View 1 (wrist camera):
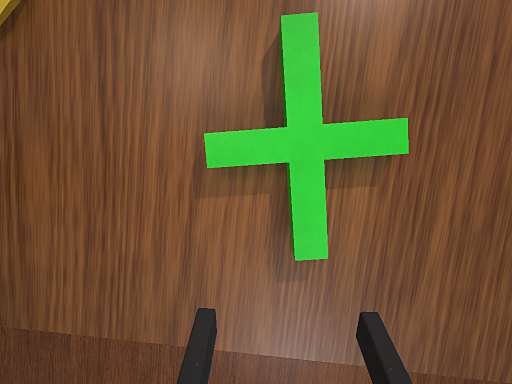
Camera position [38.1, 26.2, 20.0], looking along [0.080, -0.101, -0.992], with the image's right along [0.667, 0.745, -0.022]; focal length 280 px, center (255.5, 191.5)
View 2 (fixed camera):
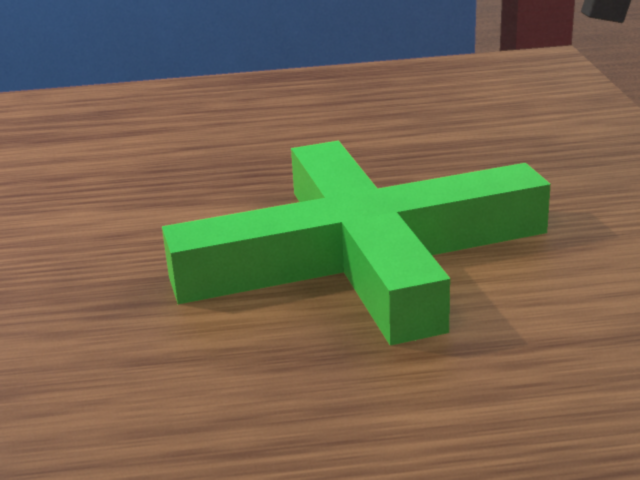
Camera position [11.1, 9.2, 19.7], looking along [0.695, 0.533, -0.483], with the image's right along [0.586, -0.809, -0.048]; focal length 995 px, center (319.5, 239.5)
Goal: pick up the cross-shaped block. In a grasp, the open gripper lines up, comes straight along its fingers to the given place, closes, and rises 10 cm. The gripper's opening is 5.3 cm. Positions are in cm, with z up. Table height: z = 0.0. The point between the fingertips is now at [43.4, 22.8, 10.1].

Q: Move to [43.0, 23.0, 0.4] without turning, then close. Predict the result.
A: A finger hits the cross-shaped block on the way in.

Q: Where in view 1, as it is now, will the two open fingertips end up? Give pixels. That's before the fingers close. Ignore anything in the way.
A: [236, 236] and [310, 237]

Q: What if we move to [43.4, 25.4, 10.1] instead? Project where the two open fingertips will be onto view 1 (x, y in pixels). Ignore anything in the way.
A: [268, 276] and [413, 279]

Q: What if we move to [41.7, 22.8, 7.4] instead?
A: [201, 262] and [314, 264]
